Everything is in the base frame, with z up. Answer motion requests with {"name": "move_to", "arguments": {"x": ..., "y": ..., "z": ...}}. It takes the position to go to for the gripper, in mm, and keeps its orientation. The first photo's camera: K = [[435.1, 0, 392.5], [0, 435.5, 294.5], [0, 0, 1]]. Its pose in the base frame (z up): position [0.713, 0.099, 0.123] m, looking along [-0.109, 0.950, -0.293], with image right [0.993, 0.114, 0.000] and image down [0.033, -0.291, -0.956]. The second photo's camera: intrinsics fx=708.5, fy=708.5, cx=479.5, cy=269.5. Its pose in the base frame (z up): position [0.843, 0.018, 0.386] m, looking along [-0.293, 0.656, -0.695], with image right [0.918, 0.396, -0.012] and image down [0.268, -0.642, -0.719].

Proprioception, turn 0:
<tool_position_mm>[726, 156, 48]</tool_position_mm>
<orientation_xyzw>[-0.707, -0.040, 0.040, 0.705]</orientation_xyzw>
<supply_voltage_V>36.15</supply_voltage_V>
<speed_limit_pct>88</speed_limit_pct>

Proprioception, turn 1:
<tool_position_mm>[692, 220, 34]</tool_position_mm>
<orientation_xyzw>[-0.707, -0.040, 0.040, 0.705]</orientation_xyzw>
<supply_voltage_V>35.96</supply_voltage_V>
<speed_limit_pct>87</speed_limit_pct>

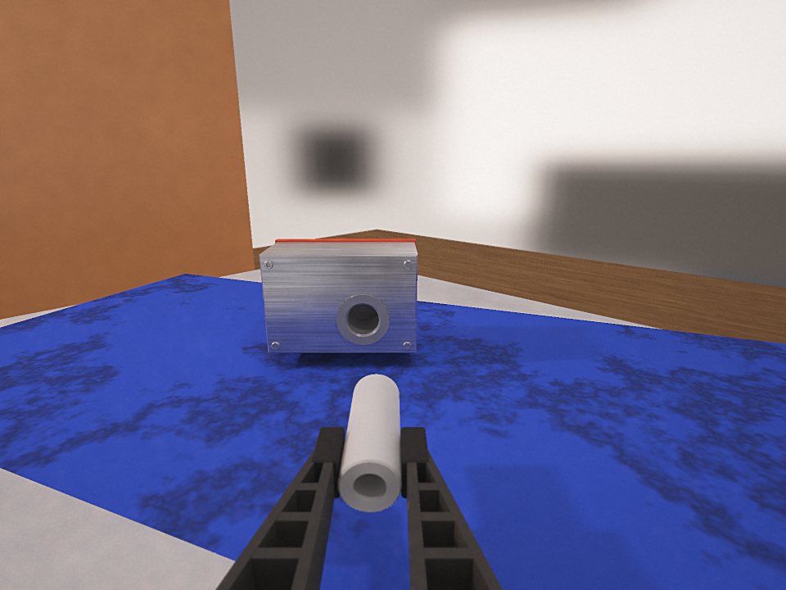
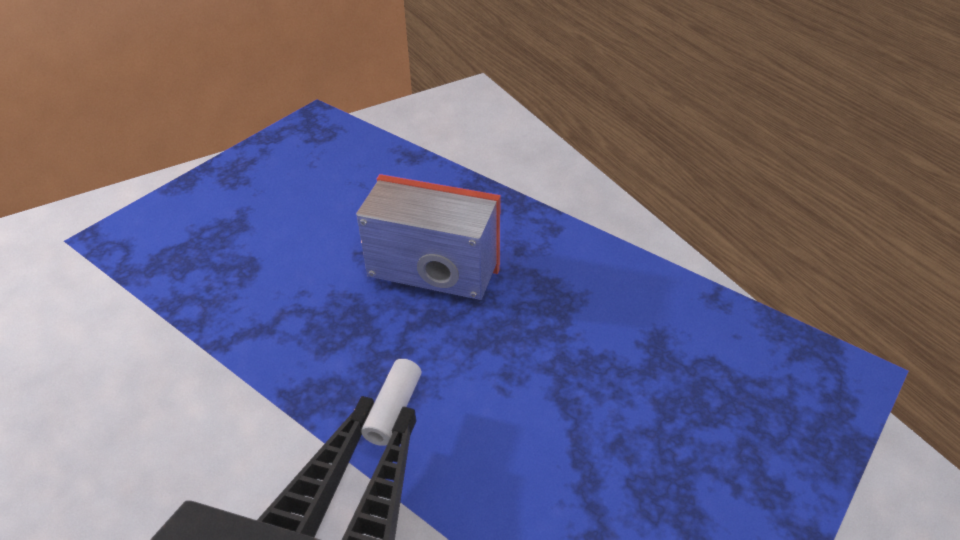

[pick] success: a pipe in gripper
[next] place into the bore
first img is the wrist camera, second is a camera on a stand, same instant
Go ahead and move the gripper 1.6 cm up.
{"name": "move_to", "arguments": {"x": 692, "y": 220, "z": 50}}
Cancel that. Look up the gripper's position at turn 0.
[726, 156, 48]
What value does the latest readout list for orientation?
[-0.707, -0.040, 0.040, 0.705]
